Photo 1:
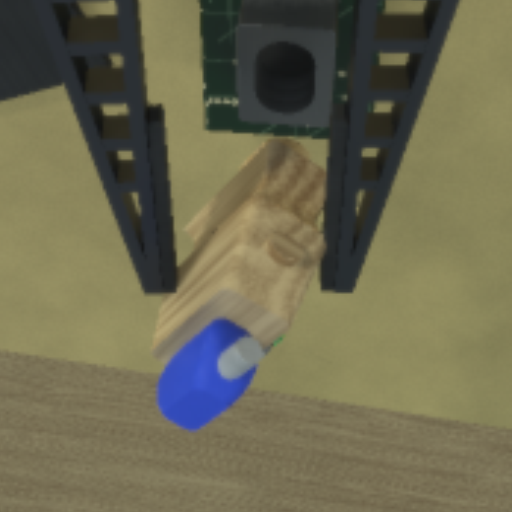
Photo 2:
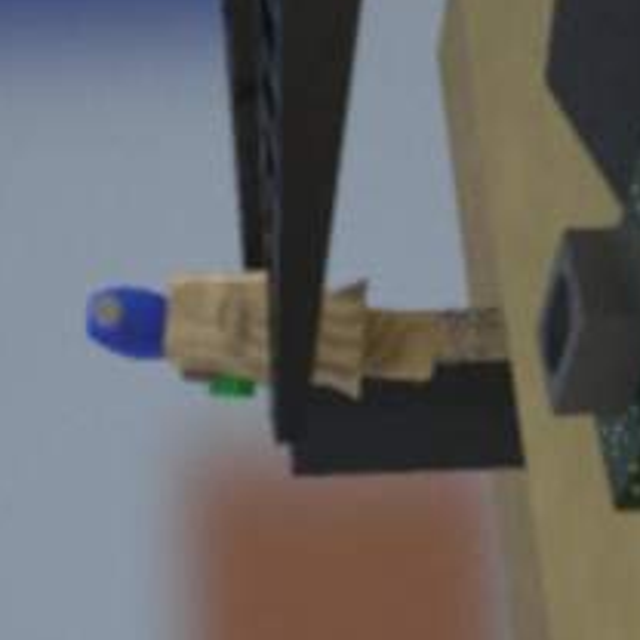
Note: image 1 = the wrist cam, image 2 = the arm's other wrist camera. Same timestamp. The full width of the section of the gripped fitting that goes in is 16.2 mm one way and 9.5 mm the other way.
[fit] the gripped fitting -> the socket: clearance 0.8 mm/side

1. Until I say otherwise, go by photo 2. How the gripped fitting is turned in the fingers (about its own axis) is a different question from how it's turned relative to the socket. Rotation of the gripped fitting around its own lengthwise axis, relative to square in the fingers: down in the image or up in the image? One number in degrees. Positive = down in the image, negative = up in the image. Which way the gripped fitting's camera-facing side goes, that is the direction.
32
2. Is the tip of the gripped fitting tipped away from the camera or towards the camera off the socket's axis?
towards
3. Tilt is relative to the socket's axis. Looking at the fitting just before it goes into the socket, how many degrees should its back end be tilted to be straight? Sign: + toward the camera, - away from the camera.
+5°
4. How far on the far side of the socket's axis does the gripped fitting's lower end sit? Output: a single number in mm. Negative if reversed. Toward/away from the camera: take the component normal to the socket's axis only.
3
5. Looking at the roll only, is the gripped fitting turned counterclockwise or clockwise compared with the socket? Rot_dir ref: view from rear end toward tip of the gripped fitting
clockwise
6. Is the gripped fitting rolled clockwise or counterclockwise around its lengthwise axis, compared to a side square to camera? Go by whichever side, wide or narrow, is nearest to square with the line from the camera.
counterclockwise
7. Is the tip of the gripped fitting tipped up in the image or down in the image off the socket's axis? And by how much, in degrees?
down, 6°
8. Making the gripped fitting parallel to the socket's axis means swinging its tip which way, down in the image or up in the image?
up
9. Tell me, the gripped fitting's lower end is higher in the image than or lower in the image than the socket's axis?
lower
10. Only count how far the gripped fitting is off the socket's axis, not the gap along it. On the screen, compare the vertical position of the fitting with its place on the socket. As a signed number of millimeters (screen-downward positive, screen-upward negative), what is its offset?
+3 mm
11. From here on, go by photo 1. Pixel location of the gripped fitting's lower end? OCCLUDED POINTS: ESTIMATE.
(276, 165)
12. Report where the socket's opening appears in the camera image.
(284, 78)
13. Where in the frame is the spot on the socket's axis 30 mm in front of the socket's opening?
(269, 196)
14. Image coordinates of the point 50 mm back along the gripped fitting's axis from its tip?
(199, 397)
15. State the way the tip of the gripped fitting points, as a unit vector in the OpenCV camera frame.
[0.24, -0.83, 0.50]
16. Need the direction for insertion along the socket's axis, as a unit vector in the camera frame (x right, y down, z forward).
[0.10, -0.85, 0.52]
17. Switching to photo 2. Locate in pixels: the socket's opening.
(557, 325)
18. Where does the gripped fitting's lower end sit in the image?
(431, 347)
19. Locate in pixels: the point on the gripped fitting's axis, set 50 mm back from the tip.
(111, 322)
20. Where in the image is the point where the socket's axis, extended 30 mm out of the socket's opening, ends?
(359, 332)
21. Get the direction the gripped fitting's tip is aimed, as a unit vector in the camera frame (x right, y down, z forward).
[1.00, 0.08, -0.05]
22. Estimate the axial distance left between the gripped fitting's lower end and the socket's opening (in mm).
19 mm
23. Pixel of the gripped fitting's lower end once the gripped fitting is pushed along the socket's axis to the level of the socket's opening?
(552, 343)
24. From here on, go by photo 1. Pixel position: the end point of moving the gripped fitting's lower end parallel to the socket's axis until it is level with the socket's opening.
(285, 94)
